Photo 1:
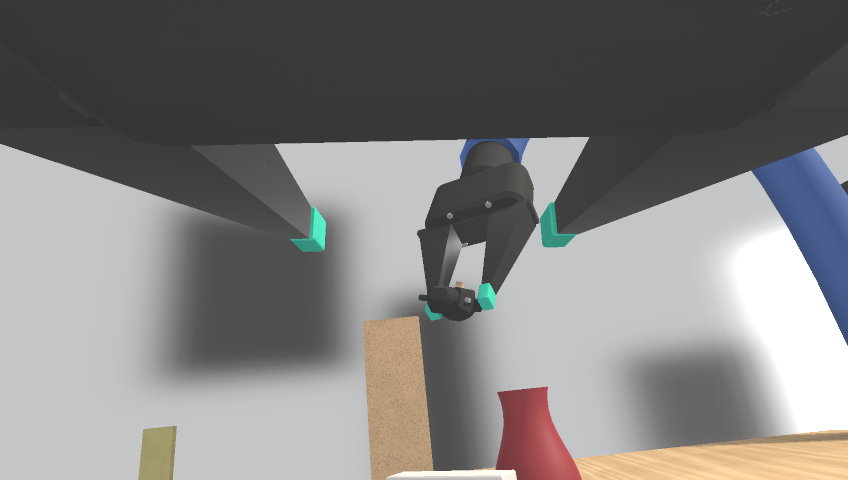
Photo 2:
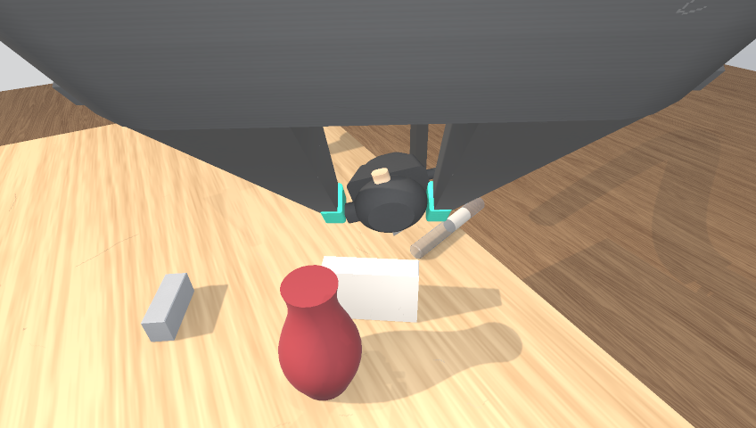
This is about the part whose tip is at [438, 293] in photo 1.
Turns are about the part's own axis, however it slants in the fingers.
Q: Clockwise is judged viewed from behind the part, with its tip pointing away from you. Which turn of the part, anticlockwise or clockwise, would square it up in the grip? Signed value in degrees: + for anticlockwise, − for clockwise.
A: -15
